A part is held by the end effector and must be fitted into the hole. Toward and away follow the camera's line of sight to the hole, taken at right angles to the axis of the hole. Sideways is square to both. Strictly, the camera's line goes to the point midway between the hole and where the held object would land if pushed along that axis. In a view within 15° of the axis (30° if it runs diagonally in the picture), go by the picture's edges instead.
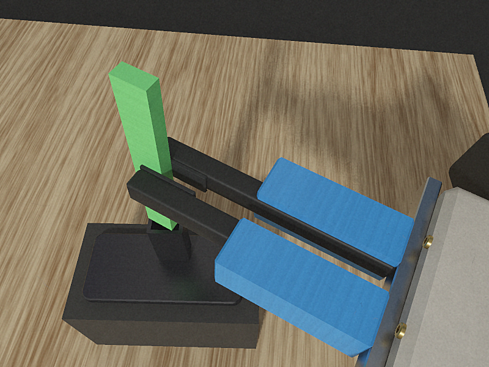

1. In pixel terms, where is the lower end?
(163,219)
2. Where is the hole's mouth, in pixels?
(165,223)
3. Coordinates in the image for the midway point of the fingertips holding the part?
(148,165)
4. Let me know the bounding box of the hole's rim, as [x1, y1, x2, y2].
[150, 217, 180, 230]
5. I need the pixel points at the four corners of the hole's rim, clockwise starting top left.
(152,217), (180,218), (178,230), (150,229)
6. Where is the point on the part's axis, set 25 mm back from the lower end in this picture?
(158,192)
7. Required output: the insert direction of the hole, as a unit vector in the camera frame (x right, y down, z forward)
[0.00, 0.55, 0.83]
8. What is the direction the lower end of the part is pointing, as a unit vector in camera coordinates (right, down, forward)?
[-0.07, 0.54, 0.84]
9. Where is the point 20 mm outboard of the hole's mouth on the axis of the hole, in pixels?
(158,203)
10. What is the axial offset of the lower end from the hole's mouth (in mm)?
5.1 mm
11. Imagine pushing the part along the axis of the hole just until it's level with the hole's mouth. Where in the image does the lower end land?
(165,224)
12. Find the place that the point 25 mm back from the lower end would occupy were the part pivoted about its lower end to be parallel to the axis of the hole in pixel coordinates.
(154,192)
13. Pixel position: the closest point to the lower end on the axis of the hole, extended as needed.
(163,219)
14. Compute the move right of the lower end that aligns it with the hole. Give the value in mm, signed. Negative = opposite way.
0.0
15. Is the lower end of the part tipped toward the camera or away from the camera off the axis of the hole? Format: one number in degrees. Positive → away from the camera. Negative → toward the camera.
2
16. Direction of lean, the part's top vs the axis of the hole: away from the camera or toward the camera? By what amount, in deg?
toward, 2 degrees
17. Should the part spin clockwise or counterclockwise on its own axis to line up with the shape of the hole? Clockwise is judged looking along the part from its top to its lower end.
counterclockwise
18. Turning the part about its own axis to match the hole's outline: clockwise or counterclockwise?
counterclockwise
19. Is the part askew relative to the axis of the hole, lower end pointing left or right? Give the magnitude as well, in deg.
left, 3 degrees
